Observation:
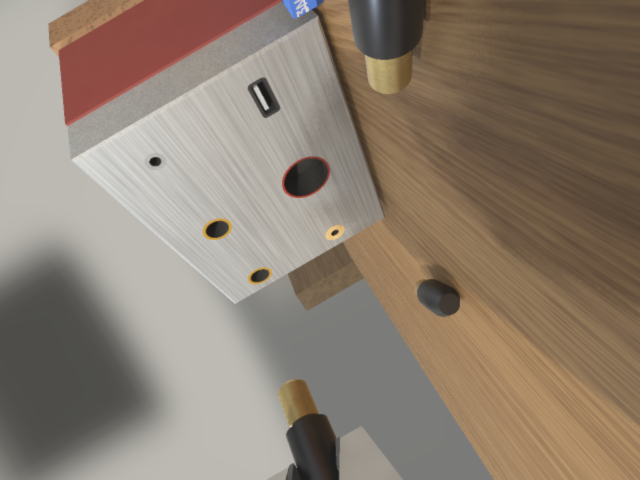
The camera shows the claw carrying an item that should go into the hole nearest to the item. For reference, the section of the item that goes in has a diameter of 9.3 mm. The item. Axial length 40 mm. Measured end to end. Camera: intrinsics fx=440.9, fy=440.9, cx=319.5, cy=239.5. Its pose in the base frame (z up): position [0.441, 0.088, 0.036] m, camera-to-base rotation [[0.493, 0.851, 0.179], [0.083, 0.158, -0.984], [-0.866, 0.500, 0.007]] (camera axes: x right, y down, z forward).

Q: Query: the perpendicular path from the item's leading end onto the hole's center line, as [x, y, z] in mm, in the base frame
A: [1.8, -1.6, 4.9]
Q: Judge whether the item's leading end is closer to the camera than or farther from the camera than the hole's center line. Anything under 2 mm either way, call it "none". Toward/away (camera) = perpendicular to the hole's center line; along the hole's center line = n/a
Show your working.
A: Tip at [290, 385], hole at [217, 229]
Gap along the axis ≈ 75.8 mm
Pushed straight in, it lands at [224, 220]
Its miss has a component of 6.1 px closer to the camera
Scale that way ≈ 1.7 px/mm
Offset = 6.1 / 1.7 = 3.6 mm
=> Closer
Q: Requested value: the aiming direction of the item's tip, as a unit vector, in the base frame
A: [-0.60, -0.80, 0.02]
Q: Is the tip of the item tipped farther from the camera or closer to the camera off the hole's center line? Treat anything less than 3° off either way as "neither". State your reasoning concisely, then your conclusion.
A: If it were straight, the item would be seen about 68° from end-on
It's seen about 62° from end-on
Its tail end leans 68 - 62 = 6° closer to the camera, so its tip points farther from the camera
=> Farther
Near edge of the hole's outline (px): [214, 221]
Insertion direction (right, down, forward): [-0.40, -0.69, 0.60]
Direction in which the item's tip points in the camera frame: [-0.38, -0.63, 0.68]
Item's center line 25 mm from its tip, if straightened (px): [323, 467]
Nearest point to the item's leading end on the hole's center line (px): [279, 395]
